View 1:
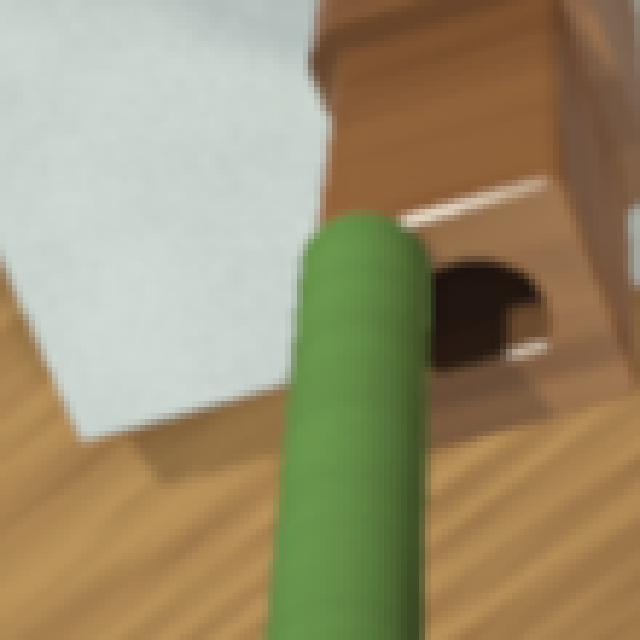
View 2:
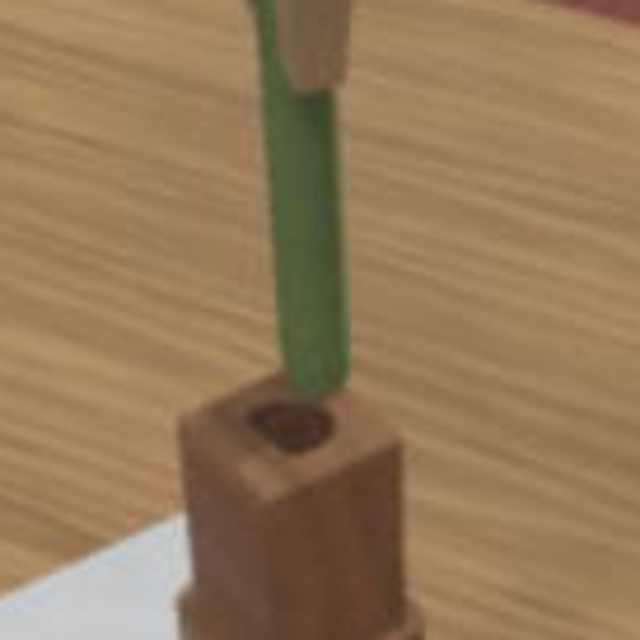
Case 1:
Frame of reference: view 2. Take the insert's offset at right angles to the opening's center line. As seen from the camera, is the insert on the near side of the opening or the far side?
far
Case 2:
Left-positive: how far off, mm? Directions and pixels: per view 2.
-2.6 mm
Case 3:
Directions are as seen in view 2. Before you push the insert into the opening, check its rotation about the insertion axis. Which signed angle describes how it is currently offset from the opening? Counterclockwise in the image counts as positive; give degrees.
-18°
